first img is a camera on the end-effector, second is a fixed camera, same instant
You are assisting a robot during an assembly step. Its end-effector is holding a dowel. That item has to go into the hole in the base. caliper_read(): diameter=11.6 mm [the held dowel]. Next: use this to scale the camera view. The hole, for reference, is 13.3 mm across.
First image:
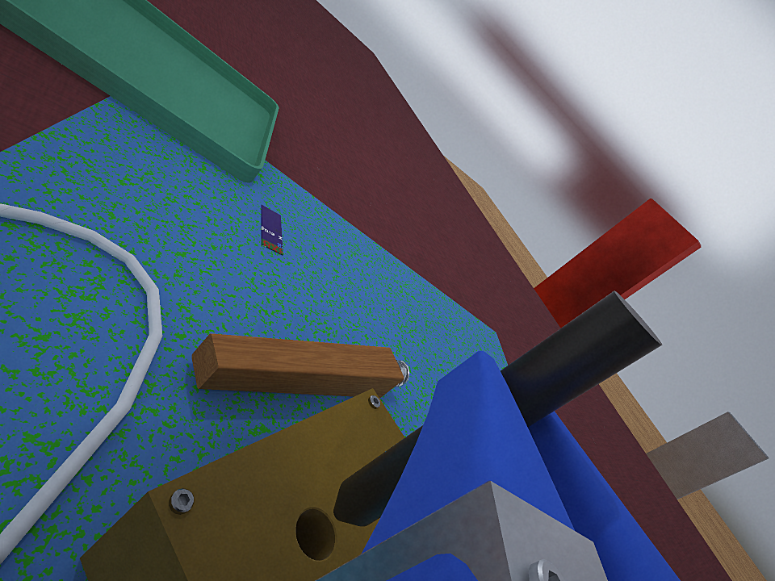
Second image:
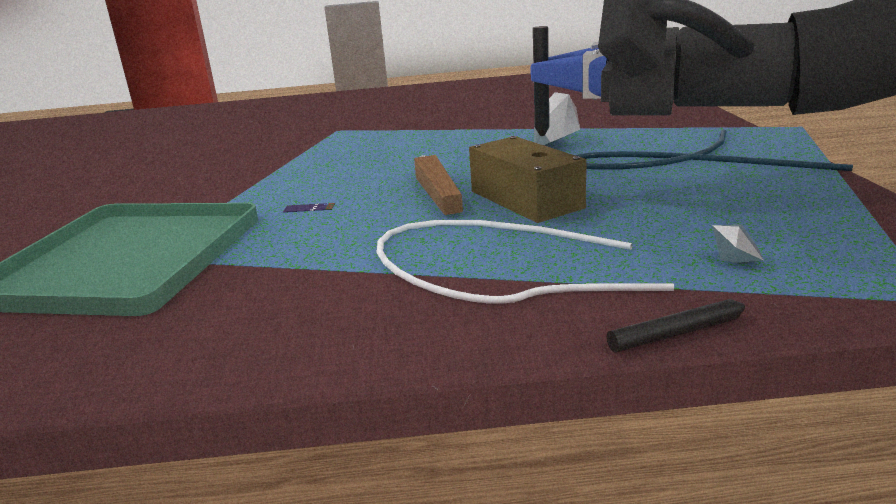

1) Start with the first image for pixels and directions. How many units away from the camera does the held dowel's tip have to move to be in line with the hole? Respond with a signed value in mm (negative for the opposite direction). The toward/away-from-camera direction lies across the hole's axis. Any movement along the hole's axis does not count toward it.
5.9
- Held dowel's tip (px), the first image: [339, 513]
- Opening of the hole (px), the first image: [316, 533]
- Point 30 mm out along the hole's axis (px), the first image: [389, 486]
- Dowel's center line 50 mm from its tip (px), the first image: [492, 412]
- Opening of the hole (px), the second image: [539, 154]
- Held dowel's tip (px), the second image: [542, 135]
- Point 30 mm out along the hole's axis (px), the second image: [539, 117]
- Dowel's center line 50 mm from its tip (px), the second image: [541, 71]
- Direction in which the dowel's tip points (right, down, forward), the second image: [0.08, 0.91, 0.41]
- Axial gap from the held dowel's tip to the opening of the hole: 17.0 mm
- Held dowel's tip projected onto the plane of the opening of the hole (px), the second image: [542, 156]
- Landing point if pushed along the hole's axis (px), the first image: [299, 539]
